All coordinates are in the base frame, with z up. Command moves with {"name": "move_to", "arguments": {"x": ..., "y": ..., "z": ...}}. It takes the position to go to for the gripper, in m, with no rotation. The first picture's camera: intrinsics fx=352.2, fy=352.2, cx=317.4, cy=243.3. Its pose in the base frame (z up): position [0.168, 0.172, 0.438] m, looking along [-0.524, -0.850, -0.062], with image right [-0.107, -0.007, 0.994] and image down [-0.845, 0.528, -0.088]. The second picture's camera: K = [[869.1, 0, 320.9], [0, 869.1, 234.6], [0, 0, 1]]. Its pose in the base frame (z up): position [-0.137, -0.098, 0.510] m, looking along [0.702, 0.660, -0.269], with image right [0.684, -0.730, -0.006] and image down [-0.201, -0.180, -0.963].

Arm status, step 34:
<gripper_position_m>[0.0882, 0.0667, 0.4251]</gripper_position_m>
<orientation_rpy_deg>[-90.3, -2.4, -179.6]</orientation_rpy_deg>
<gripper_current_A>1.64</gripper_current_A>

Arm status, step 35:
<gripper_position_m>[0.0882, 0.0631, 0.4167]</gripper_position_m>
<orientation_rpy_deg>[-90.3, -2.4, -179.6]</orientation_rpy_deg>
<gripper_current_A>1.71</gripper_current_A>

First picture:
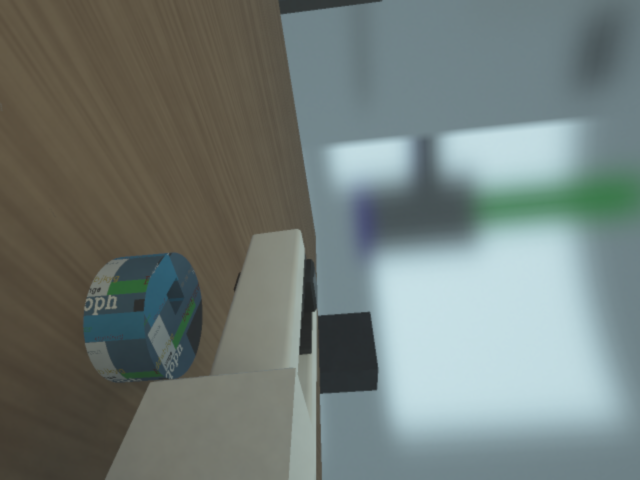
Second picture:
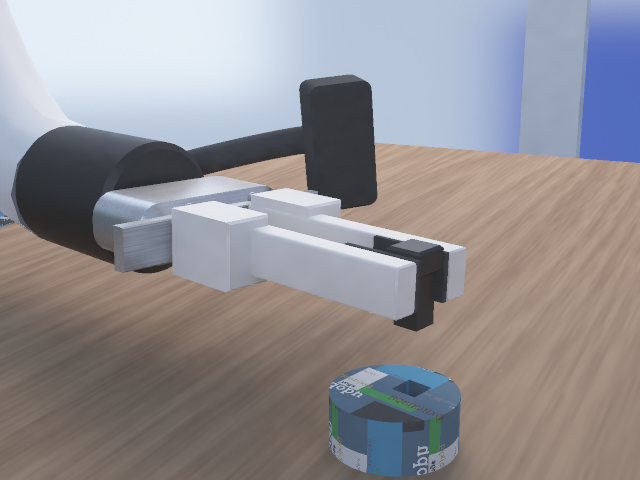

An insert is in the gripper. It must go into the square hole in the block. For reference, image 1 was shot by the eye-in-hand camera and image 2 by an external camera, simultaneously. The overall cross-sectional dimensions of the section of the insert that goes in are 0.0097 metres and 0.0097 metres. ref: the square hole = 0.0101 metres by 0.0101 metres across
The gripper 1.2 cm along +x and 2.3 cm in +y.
{"name": "move_to", "arguments": {"x": 0.1002, "y": 0.0861, "z": 0.4167}}
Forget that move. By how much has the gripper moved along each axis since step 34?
[0.0000, -0.0036, -0.0084]
